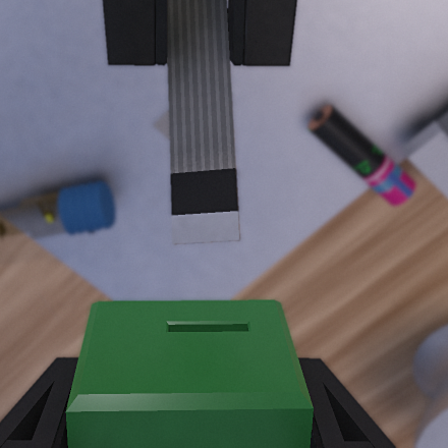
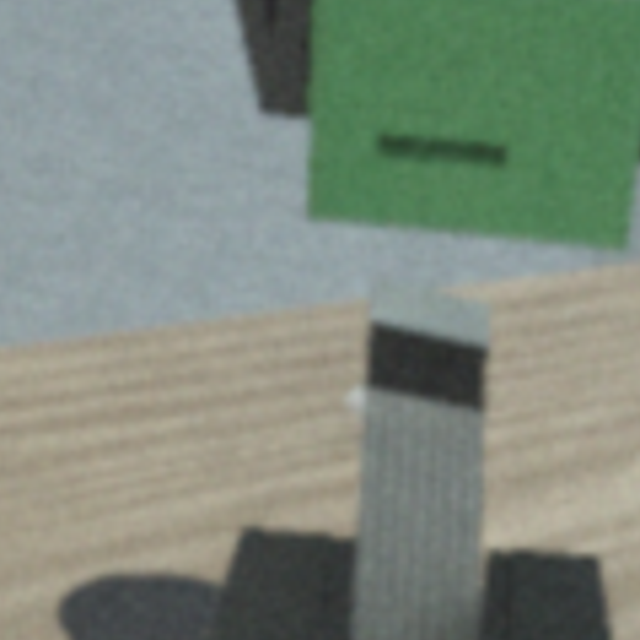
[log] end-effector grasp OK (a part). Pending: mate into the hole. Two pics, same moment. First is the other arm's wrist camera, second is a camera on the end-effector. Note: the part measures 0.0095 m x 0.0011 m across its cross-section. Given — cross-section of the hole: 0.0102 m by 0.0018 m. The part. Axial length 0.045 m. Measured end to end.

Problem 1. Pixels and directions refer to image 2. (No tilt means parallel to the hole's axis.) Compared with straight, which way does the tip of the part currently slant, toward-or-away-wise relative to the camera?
Toward the camera
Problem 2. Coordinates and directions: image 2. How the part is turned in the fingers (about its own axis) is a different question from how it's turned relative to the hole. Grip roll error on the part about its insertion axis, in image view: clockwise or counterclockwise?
clockwise
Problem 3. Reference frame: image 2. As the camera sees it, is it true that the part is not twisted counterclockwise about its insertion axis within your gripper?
Yes
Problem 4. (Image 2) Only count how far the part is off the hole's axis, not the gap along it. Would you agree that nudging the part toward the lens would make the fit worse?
No
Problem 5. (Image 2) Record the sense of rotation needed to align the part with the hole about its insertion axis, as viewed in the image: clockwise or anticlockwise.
anticlockwise
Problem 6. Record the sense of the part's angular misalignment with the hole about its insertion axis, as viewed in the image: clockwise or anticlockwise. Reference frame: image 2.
clockwise
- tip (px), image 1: (206, 242)
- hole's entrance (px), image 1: (208, 326)
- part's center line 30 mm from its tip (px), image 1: (197, 40)
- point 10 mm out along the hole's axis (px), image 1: (209, 255)
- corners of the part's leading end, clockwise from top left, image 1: (172, 244), (239, 240), (240, 240), (174, 244)
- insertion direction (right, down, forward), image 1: [-0.01, 0.95, 0.30]
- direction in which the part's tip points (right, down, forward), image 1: [0.04, 0.97, -0.24]
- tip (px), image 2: (430, 293)
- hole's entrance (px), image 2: (441, 152)
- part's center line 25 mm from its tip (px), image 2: (417, 580)
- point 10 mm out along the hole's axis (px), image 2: (437, 200)
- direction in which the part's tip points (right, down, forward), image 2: [-0.02, -0.90, 0.44]
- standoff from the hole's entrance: 7.4 mm
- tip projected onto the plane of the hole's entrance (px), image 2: (433, 255)
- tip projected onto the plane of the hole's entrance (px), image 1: (205, 289)
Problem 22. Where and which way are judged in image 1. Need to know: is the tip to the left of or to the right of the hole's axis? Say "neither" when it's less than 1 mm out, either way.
neither
